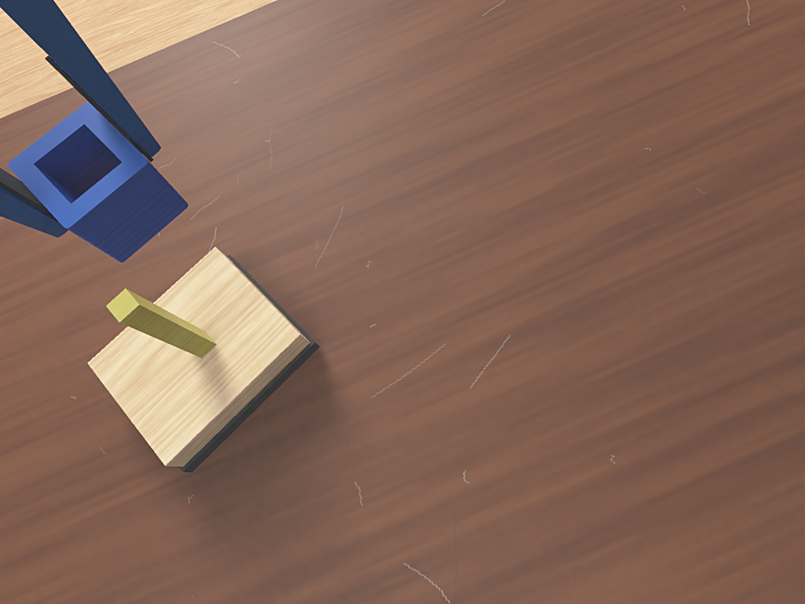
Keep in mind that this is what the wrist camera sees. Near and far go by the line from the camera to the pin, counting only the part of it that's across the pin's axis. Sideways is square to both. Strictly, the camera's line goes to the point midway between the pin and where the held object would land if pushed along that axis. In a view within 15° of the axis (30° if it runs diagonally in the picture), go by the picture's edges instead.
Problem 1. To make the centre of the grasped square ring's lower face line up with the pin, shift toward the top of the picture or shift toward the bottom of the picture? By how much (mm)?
Down, 20.7 mm

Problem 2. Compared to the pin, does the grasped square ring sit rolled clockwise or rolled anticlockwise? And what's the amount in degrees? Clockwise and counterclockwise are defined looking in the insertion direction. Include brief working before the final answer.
Across its leading end, its midline runs from (95, 236) to (163, 179)
Matched to the pin, that would run from (95, 235) to (163, 179)
So it's rolled about 1° anticlockwise
So: Anticlockwise, 1°

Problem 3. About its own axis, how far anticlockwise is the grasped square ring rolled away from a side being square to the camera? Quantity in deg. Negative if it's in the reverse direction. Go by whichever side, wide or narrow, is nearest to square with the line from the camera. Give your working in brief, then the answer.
Across its leading end, its midline runs from (95, 236) to (163, 179)
Square to the camera, that would run from (97, 238) to (161, 177)
So it's rolled about 5° clockwise
So: -5

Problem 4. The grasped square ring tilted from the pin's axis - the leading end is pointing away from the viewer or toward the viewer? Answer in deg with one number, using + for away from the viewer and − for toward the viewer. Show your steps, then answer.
If it were straight, the grasped square ring would be seen about 44° from end-on
It's seen about 37° from end-on
Its back end leans 44 - 37 = 7° toward the viewer, so its leading end points away from the viewer
So: 7

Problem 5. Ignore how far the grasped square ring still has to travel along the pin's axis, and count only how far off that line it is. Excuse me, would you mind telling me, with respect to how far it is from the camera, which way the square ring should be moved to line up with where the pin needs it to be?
Farther from the camera
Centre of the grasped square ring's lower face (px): (129, 207)
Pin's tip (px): (122, 305)
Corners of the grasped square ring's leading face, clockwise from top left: (69, 208), (137, 153), (190, 206), (122, 264)
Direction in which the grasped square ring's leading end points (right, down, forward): [0.01, 0.26, 0.96]
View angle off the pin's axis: 40°
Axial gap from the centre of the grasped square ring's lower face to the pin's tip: 20.4 mm
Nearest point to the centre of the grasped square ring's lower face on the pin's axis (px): (64, 276)
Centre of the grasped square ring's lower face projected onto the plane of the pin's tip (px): (177, 244)
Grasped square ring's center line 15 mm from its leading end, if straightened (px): (83, 171)
